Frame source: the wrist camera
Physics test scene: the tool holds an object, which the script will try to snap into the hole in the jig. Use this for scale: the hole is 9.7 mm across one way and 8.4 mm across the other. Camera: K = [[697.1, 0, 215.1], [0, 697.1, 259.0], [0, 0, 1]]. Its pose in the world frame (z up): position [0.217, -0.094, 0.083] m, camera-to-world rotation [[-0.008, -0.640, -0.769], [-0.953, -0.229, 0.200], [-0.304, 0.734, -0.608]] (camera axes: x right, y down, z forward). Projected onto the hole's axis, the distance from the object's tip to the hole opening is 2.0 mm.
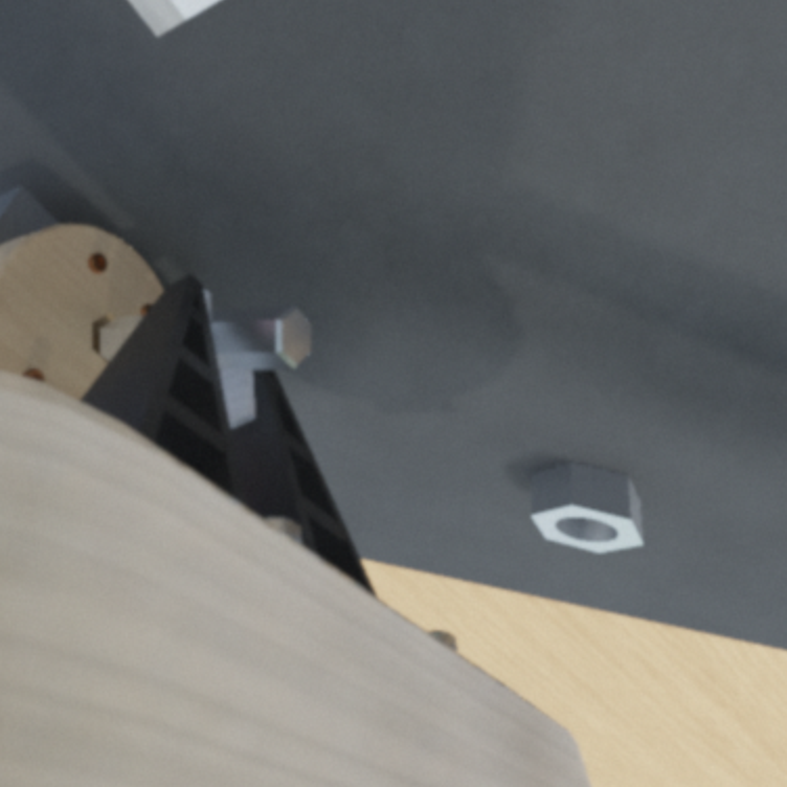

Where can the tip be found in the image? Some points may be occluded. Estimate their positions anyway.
(116, 342)

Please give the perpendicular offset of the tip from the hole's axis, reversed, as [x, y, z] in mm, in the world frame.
[0.4, 0.3, -0.9]

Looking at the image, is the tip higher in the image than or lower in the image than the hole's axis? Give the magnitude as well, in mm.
lower, 1.0 mm

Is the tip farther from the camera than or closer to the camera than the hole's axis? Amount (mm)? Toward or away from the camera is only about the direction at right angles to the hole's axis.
closer, 0.3 mm

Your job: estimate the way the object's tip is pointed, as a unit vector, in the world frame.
[-0.58, 0.80, -0.12]

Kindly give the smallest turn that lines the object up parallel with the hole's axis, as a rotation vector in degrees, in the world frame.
[6, 4, 1]

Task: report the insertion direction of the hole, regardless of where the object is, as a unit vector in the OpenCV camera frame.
[-0.76, 0.20, 0.62]

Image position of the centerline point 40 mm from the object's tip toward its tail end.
(287, 337)

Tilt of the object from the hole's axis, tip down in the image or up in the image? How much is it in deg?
up, 5 deg

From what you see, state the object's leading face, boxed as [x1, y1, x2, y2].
[100, 321, 130, 362]

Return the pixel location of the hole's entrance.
(109, 337)

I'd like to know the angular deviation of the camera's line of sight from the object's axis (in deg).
38 deg

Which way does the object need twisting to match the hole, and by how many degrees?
Clockwise, 5°

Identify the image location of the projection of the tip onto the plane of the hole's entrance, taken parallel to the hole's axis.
(109, 343)

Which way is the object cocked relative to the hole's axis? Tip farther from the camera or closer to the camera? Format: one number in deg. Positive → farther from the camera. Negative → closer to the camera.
4

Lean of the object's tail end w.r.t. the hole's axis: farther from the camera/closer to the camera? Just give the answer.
closer
